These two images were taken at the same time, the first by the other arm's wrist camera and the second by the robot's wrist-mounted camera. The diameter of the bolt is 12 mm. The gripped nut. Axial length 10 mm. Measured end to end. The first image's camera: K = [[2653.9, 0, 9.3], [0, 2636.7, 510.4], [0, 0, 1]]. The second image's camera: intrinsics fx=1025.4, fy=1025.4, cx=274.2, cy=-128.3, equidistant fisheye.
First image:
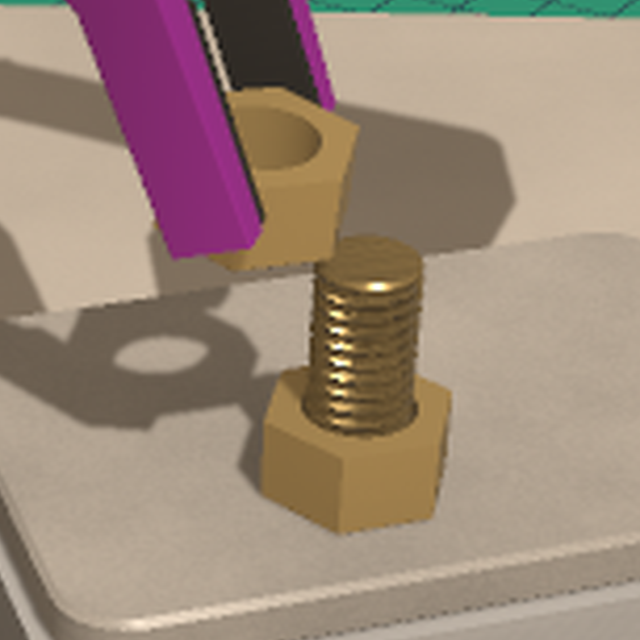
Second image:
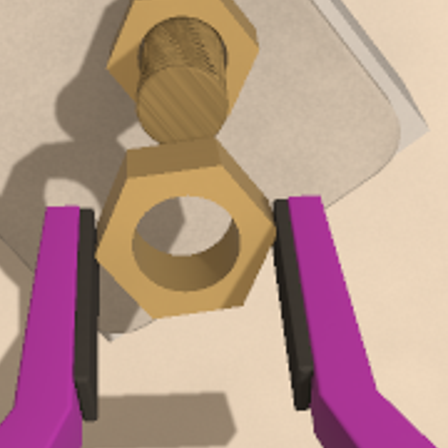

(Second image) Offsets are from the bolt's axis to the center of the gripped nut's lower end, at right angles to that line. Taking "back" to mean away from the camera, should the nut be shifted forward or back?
forward

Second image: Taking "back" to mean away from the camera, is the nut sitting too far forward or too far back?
too far back

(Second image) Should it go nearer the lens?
Yes

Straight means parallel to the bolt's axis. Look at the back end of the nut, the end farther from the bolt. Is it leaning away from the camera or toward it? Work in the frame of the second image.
Toward it

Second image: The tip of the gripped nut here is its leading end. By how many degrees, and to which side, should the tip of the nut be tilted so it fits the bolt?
3° to the right

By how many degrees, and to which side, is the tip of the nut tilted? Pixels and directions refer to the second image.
3° to the left
